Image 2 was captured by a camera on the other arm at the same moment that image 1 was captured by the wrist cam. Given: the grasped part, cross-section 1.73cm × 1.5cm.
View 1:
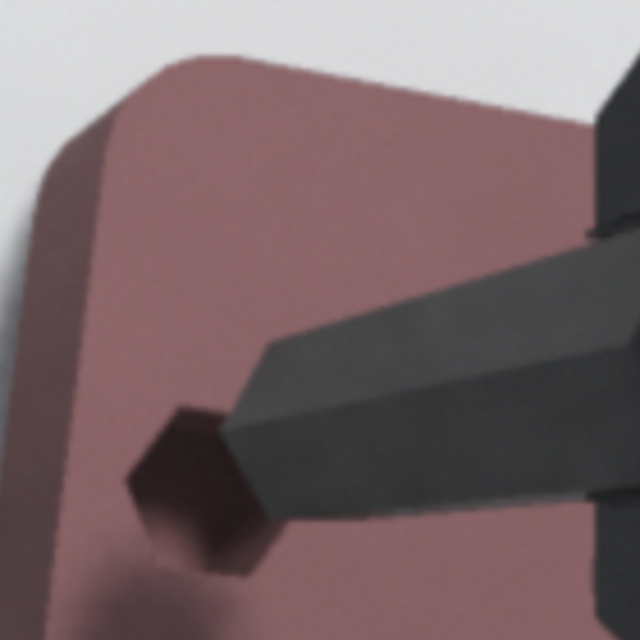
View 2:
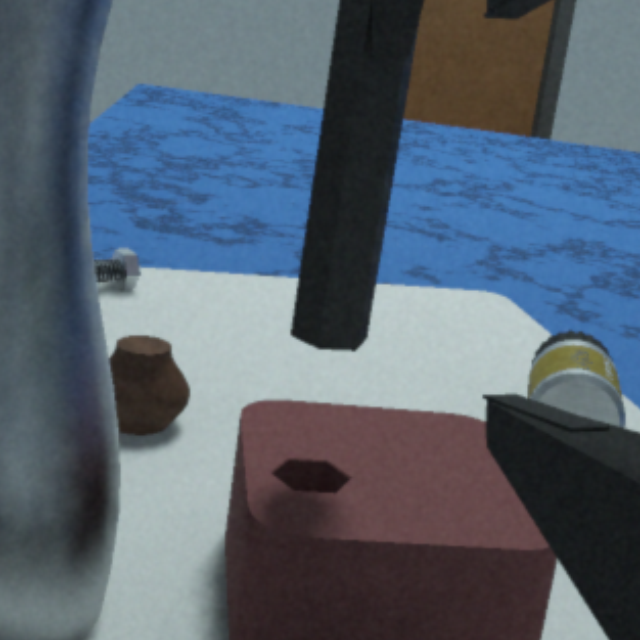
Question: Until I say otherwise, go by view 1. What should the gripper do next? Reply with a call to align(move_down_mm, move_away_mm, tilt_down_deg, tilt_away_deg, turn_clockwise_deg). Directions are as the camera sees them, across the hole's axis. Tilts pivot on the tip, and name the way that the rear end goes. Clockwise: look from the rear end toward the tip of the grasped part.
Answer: align(3.7, -1.3, 0, 0, 8)
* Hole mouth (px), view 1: (214, 493)
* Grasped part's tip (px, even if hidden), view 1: (316, 431)
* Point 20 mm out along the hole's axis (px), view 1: (275, 483)
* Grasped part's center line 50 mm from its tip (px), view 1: (549, 387)
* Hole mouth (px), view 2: (311, 475)
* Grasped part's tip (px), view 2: (328, 338)
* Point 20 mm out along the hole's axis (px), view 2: (323, 390)
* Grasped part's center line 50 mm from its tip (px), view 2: (364, 110)
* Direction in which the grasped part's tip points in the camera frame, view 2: [-0.16, 0.96, 0.23]
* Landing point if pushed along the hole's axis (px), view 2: (310, 467)
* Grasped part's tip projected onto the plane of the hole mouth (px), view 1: (220, 452)
